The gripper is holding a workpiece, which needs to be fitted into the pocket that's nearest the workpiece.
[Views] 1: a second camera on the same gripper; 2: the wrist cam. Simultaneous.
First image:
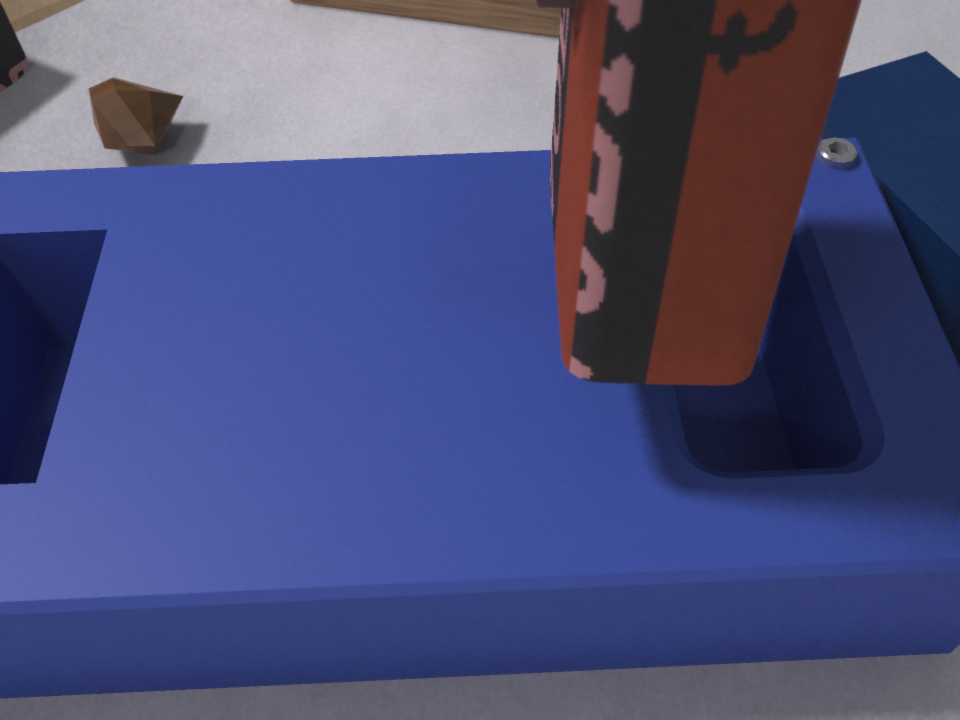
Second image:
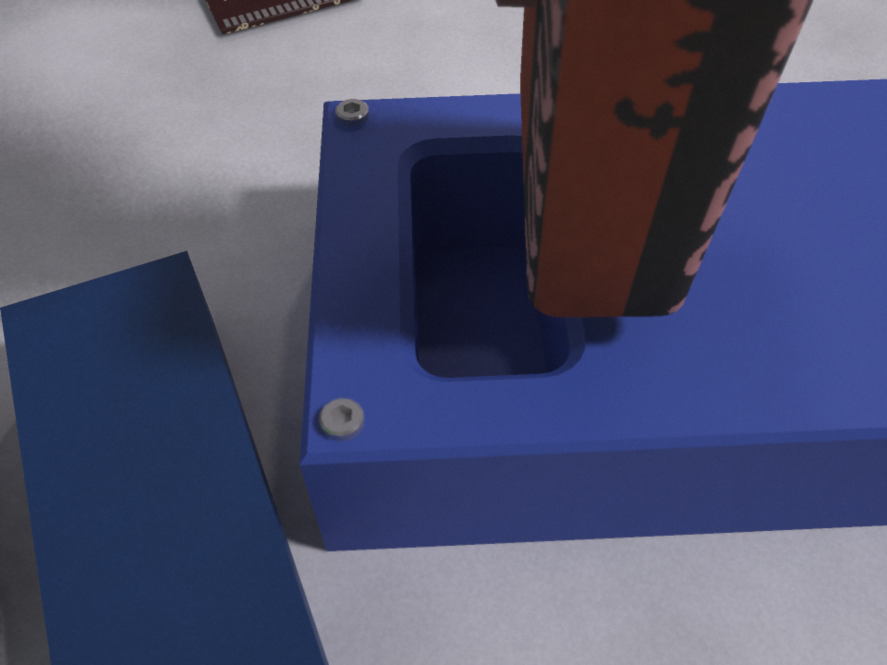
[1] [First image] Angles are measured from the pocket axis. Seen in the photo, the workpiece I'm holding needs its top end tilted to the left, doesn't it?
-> No
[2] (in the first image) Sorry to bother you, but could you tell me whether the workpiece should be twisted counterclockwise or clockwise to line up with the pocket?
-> Counterclockwise
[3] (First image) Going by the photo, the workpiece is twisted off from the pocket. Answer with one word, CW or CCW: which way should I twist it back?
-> CCW
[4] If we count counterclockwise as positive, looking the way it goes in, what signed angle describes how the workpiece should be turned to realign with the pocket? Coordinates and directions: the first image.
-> 3.5°
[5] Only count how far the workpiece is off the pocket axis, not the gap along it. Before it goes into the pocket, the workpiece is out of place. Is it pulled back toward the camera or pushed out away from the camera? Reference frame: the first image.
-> Pulled back
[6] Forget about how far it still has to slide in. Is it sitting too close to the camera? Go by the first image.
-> Yes
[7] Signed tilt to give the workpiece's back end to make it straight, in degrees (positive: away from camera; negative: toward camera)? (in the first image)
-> -9.8°
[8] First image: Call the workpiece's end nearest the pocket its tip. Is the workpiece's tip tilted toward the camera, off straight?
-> Yes.
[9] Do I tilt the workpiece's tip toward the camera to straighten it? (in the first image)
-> No.
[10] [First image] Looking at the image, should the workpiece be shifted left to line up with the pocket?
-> No
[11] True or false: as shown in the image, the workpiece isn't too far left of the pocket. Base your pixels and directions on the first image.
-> False
